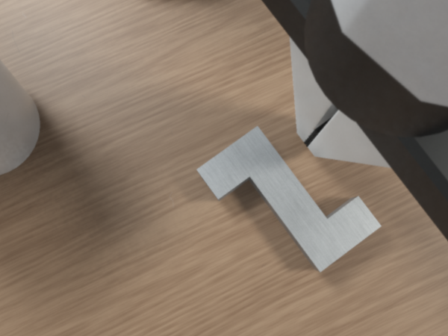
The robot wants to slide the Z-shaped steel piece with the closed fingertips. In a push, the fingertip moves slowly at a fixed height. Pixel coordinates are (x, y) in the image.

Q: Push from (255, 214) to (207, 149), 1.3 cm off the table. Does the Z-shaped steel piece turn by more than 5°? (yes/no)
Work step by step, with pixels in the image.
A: In the image, it goes mostly up.
The center of mass is at (286, 198).
The push's line passes left of the center of mass.
Pushing up, left of the center of mass, turns it clockwise.
Answer: yes
